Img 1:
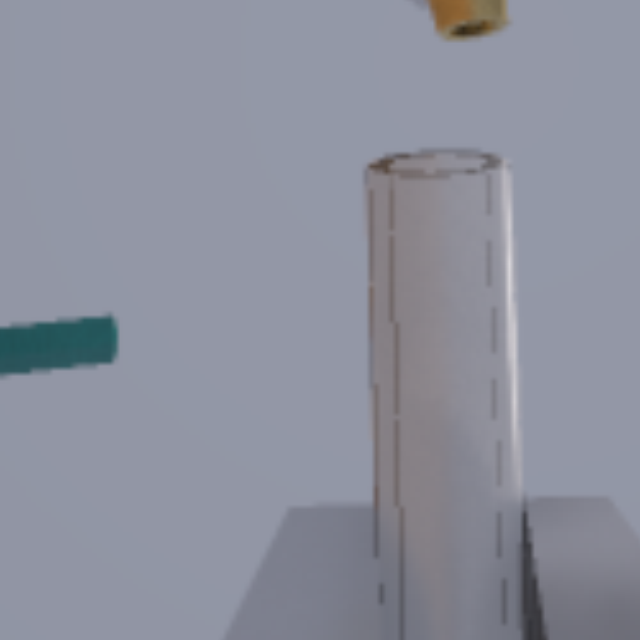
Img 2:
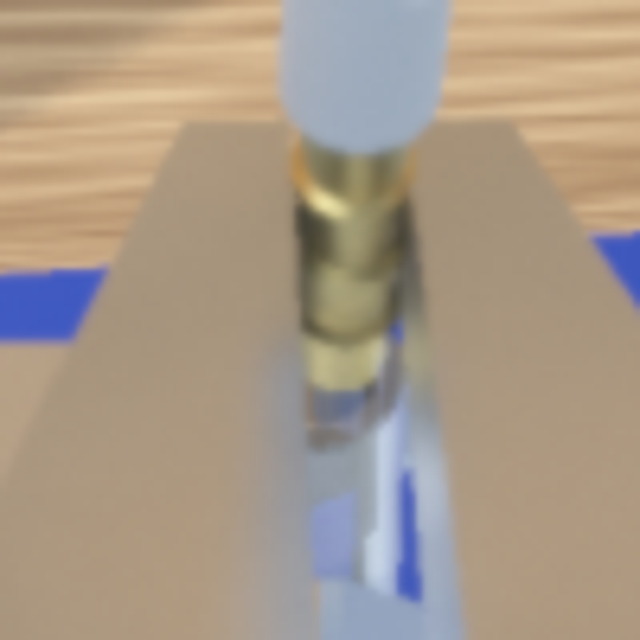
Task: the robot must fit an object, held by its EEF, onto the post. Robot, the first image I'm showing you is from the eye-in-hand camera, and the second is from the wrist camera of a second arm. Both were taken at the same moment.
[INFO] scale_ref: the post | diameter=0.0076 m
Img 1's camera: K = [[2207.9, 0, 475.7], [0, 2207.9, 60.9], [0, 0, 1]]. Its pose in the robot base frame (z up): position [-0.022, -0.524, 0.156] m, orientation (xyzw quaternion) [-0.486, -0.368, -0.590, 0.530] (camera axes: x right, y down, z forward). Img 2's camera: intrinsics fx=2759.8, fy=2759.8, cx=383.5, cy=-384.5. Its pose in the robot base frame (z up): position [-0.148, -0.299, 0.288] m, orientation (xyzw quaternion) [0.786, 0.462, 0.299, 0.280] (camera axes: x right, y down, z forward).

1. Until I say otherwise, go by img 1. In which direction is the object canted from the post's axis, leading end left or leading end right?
Right
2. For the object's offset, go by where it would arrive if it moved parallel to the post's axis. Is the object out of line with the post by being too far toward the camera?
Yes
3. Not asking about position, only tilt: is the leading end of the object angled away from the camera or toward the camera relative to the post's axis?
Toward
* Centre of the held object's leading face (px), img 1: (438, 163)
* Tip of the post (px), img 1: (473, 29)
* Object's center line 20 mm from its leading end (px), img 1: (446, 414)
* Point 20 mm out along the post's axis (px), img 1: (517, 265)
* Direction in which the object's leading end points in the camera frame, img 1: [-0.04, -0.97, 0.23]
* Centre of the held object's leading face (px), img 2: (321, 368)
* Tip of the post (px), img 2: (340, 350)
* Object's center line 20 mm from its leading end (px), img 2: (324, 470)
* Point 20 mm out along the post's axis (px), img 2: (329, 497)
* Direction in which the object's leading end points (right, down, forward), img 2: [0.01, -0.60, -0.80]
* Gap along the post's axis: 10.9 mm
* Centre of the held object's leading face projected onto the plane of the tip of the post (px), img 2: (327, 284)
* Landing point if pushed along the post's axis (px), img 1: (415, 35)
